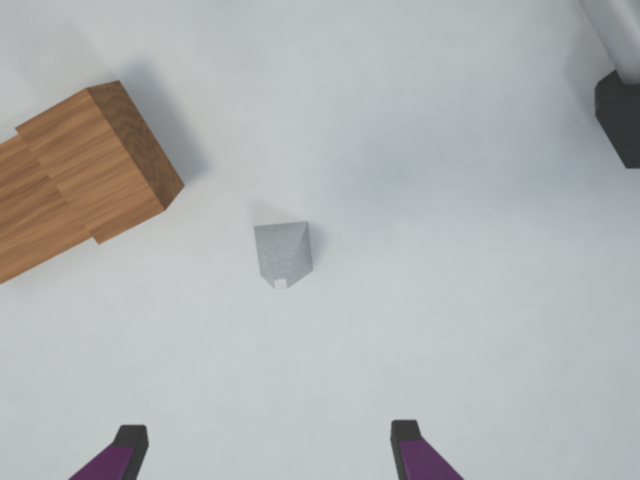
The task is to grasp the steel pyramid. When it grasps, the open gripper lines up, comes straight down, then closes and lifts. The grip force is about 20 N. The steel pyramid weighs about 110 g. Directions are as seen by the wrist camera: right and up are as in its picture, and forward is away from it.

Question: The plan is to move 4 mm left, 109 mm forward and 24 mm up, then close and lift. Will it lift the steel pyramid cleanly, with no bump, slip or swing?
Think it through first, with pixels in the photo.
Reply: Open fingertips: [213, 302] and [352, 300]
Their height above the table: 27 mm
Way in: clear.
Between the pads: nothing. They close 7 mm to the side of it.
Answer: No.

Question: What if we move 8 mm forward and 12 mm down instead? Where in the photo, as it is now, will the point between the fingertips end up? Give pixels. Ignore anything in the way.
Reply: [272, 461]
